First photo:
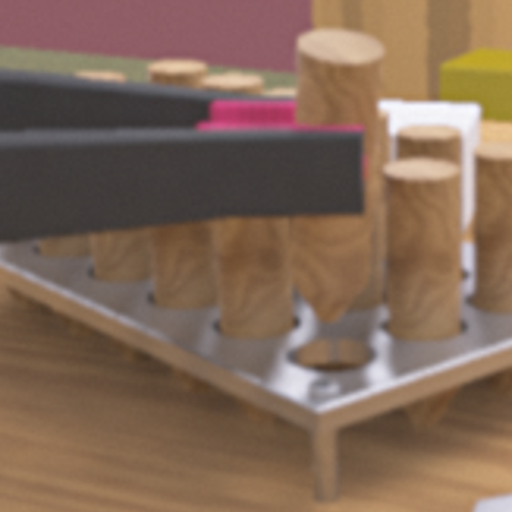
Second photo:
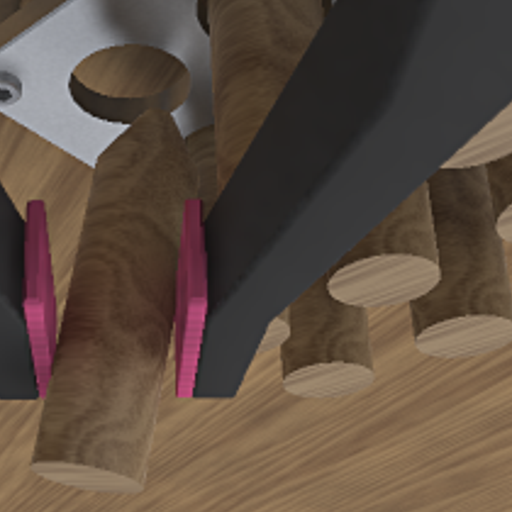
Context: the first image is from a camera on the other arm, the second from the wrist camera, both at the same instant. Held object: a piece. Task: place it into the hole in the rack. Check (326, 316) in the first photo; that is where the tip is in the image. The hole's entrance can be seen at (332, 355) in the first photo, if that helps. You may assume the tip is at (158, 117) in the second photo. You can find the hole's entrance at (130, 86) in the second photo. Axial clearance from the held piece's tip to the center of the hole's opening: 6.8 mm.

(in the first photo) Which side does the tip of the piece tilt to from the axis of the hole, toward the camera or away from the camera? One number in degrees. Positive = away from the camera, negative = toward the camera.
+11.4
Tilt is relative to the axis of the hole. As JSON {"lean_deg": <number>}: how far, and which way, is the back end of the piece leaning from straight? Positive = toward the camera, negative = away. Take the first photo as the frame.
{"lean_deg": 11.4}
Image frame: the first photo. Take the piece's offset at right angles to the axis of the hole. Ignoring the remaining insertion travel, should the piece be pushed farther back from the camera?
No.
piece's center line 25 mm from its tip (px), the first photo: (332, 205)
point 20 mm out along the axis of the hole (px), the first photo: (328, 260)
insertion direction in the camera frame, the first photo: [-0.02, 0.89, 0.45]
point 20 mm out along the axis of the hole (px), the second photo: (131, 195)
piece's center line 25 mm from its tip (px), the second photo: (128, 266)
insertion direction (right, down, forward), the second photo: [0.00, -0.91, 0.41]
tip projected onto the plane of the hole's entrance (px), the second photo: (157, 81)
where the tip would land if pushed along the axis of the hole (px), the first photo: (328, 348)
